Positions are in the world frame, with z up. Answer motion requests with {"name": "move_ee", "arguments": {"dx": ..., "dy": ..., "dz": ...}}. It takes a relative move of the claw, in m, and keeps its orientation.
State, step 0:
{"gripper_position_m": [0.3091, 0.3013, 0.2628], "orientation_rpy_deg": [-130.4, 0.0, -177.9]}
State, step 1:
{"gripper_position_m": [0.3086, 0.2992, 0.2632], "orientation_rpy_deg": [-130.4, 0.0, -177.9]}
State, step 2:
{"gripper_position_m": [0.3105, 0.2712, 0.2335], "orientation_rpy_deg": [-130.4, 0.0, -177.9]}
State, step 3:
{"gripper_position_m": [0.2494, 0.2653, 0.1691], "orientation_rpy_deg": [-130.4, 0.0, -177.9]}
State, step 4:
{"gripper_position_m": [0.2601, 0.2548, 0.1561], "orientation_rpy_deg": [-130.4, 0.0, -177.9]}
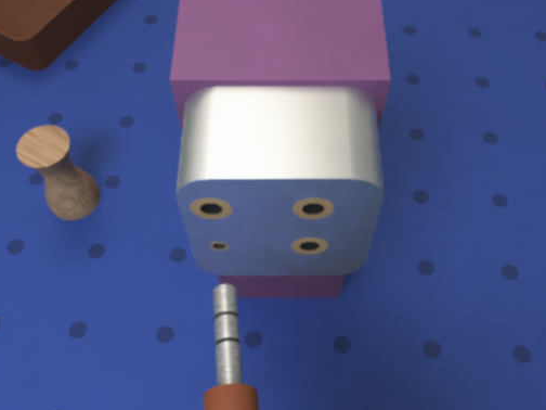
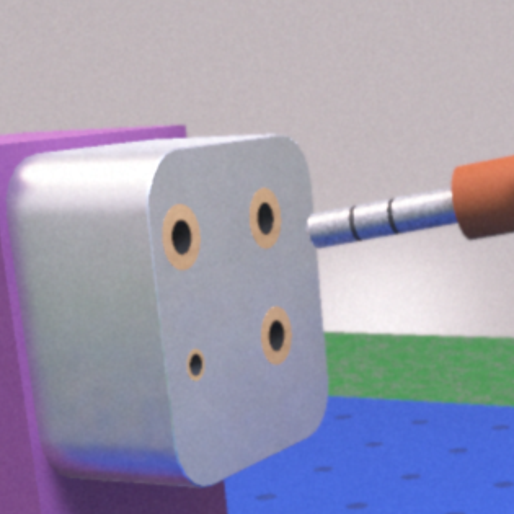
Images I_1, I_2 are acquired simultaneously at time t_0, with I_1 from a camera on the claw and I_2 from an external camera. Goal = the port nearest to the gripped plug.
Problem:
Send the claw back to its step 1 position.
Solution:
{"name": "move_ee", "arguments": {"dx": 0.0485, "dy": 0.0444, "dz": 0.1071}}
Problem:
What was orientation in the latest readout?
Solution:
[-130.4, 0.0, -177.9]
